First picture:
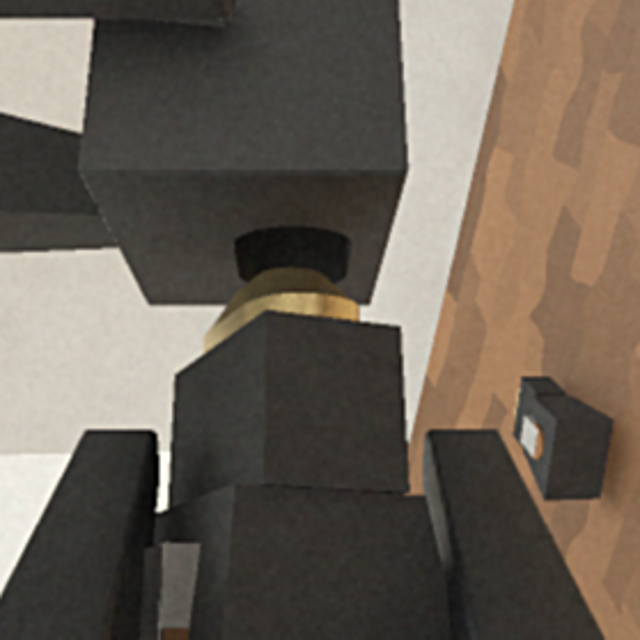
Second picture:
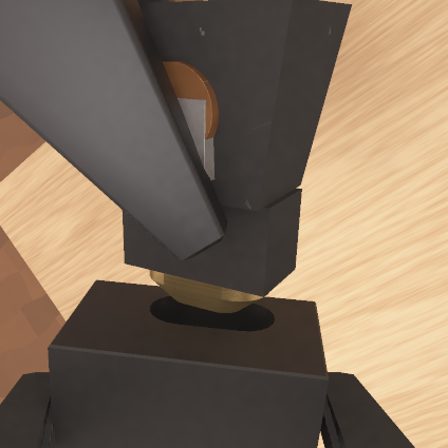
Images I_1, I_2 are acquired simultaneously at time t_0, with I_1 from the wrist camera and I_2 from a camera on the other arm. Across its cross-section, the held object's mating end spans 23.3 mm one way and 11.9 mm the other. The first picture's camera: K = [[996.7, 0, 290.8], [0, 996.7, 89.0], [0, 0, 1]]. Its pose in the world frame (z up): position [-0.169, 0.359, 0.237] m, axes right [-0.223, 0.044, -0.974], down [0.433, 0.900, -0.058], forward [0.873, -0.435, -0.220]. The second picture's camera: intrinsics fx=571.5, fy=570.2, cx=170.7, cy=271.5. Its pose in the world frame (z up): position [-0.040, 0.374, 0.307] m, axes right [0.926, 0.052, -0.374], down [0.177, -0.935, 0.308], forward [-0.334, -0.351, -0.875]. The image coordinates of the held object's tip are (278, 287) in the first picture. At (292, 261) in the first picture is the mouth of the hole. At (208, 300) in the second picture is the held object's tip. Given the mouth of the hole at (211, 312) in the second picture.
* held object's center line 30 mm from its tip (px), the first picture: (276, 607)
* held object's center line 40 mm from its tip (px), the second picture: (212, 71)
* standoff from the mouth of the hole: 3.1 mm
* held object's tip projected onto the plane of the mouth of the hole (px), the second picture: (207, 315)
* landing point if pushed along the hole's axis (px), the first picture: (278, 259)
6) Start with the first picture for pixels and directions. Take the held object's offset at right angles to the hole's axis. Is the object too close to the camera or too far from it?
Too close
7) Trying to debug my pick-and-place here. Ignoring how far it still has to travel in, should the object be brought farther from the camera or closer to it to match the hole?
Farther
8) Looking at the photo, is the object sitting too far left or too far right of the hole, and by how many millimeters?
Too far left, 1.5 mm
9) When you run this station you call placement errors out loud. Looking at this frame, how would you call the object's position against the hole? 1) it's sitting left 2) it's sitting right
1
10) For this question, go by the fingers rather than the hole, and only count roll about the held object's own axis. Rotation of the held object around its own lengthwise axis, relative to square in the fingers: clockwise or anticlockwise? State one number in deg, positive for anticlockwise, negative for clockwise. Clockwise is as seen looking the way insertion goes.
-23
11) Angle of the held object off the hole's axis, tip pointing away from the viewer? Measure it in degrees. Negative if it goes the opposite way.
2
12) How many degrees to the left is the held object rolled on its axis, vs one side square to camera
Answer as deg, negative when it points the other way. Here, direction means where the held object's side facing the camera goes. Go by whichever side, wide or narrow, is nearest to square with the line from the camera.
-22
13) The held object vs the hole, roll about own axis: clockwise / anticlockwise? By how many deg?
clockwise, 23 deg
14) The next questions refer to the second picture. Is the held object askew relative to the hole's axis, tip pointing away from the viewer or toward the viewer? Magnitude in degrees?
0 deg
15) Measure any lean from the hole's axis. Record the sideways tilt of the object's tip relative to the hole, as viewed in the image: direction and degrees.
Right, 2°
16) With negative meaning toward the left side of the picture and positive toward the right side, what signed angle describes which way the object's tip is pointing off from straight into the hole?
+2°
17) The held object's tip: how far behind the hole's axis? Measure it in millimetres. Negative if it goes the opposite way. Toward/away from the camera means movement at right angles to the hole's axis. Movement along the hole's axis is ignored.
-1.4
